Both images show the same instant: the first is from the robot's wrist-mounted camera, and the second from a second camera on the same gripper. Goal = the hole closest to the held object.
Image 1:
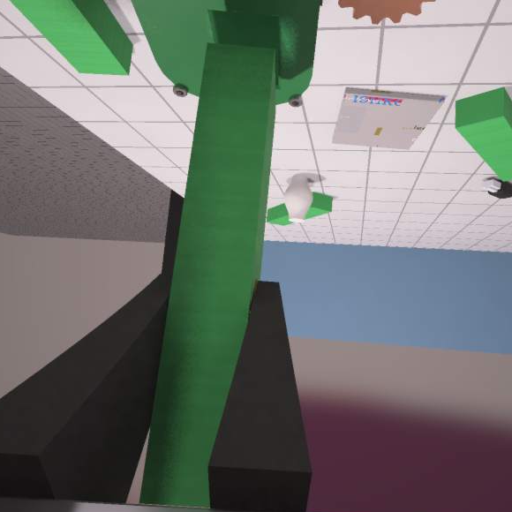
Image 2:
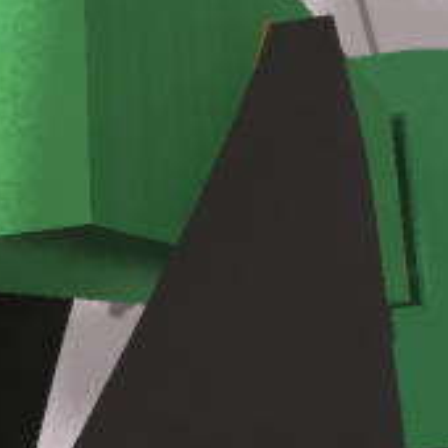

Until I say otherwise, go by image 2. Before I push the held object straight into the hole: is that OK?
Yes. It's lined up and straight, so push it straight in.
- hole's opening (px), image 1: [248, 54]
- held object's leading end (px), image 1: [245, 81]
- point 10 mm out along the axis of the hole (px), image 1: [245, 78]
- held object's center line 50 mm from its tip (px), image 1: [229, 220]
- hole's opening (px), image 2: [350, 217]
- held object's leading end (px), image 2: [337, 210]
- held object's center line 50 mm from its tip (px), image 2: [253, 164]
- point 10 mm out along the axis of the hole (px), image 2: [338, 211]
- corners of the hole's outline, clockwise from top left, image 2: [283, 133], [400, 118], [420, 304], [298, 319]
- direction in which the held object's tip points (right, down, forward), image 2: [0.13, 0.28, 0.95]
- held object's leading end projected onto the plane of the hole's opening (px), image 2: [350, 217]
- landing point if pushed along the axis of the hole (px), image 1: [248, 54]
